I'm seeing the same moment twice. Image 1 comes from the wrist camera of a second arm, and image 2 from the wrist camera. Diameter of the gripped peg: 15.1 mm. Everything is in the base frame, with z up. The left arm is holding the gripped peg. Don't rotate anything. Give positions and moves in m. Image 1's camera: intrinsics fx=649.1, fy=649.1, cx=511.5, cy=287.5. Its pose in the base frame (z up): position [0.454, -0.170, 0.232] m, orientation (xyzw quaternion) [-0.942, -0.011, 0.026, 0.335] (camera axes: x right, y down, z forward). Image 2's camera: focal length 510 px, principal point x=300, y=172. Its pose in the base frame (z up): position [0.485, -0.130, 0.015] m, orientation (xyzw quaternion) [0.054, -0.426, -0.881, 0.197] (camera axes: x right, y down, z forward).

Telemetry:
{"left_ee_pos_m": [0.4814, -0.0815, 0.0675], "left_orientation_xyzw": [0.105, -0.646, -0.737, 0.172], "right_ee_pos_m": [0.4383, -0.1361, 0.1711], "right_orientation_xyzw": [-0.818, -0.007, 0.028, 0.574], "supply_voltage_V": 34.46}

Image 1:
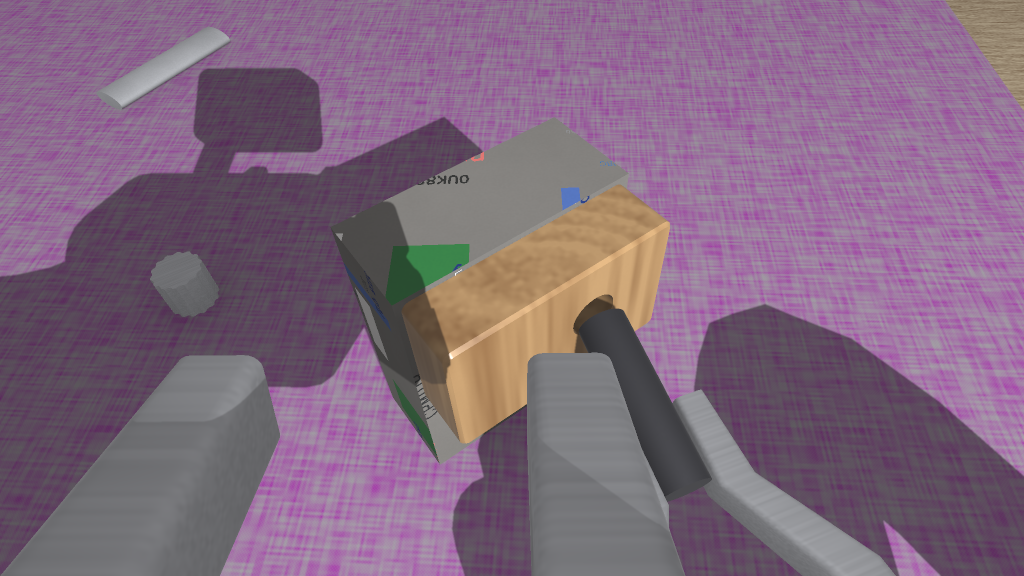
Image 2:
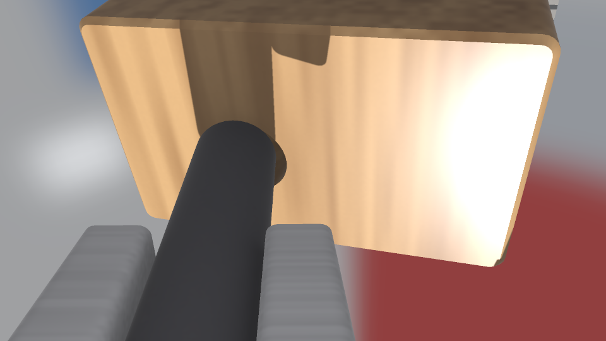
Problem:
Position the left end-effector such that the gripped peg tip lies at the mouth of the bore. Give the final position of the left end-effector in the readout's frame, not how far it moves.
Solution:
[0.4789, -0.0801, 0.0697]
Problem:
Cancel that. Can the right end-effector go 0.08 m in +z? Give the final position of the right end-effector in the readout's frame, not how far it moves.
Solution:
[0.4383, -0.1361, 0.2511]
